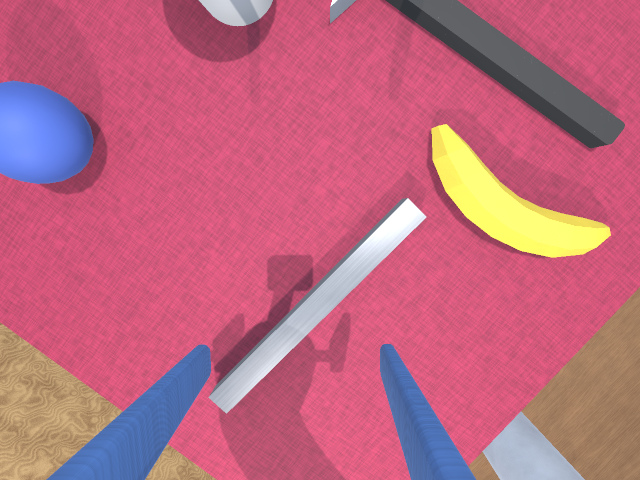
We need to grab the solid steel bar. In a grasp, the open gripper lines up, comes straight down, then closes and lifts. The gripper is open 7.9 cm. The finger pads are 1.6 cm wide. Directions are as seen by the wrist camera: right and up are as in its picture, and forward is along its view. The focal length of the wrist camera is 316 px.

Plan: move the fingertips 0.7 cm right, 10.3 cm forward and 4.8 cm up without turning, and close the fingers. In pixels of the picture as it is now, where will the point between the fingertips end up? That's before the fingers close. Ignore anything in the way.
(313, 250)

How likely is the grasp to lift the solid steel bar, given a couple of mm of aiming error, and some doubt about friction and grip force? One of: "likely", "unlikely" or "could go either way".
unlikely

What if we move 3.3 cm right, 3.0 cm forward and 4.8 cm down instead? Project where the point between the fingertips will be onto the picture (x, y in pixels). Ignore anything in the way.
(358, 424)

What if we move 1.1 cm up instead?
(294, 336)
